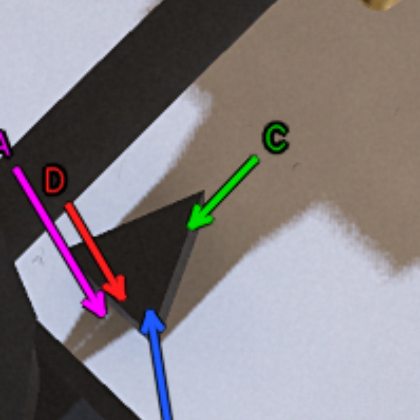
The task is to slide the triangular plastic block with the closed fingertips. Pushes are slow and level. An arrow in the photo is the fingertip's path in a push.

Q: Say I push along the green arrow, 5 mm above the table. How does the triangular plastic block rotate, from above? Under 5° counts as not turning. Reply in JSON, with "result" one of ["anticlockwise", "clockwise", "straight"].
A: {"result": "straight"}
